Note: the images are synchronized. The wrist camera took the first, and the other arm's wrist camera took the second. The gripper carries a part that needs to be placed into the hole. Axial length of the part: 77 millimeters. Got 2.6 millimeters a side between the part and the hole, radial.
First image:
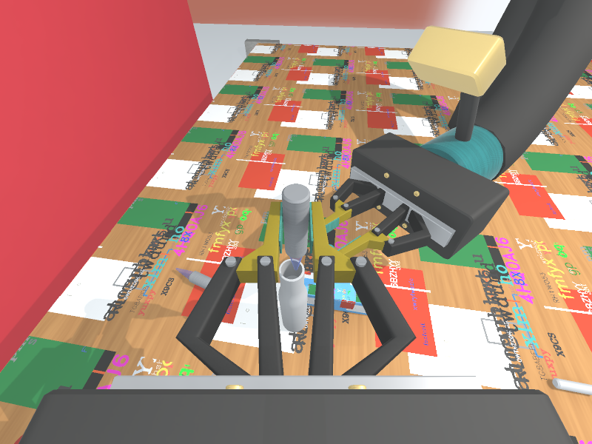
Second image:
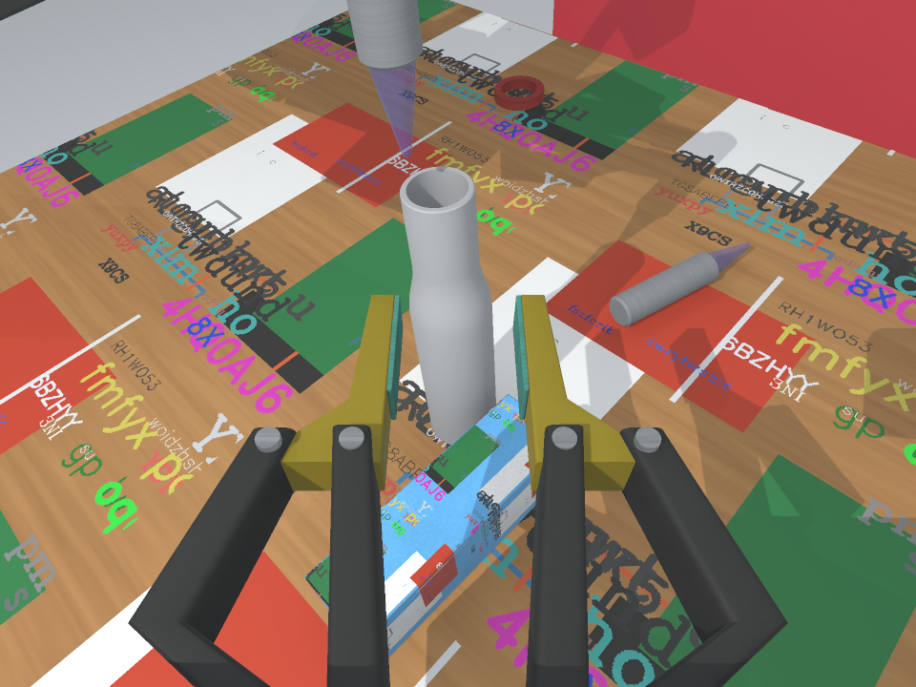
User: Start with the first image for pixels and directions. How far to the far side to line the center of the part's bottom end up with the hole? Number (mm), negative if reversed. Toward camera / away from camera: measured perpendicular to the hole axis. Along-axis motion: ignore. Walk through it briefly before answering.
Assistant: The first image: tip at [296, 269], hole at [291, 269]
The second image: tip at [407, 154], hole at [437, 188]
Let g be the gap along the axis, d the offset away from the first image's camera, and s the offset to the right in the first image
s ≈ 3.3 mm
In the first image it looks 0.1 mm out along the axis: 0.49 g + 0.87 d - 0.01 s = 0.1
In the second image it looks 8.9 mm out along the axis: 0.81 g - 0.36 d - 0.47 s = 8.9
Solving: g = 10.4 mm, d = -5.7 mm
Answer: 5.7

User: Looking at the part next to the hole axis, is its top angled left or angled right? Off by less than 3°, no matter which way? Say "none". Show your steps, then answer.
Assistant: Tip at [296, 269]
50 mm back along its center line: [296, 226]
If it were straight, that would be at [294, 226]
The difference has a component of 1.3 px right
At about 1.72 px/mm, that's 1.3 / 1.72 = 0.8 mm
Its top leans asin(0.8 / 50) = 1° that way, so its tip points left
Answer: none

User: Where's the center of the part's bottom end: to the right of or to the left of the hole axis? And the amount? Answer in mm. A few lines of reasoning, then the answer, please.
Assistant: Tip at [296, 269], hole at [291, 269]
Gap along the axis ≈ 10.5 mm
Pushed straight in, it lands at [296, 275]
Its miss has a component of 4.3 px right
Scale that way ≈ 1.3 px/mm
Offset = 4.3 / 1.3 = 3.3 mm
Answer: Right, 3.3 mm
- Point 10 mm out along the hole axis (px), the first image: [291, 262]
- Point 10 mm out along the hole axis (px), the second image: [433, 155]
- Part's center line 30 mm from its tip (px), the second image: [387, 34]
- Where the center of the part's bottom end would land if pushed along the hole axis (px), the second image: [412, 188]
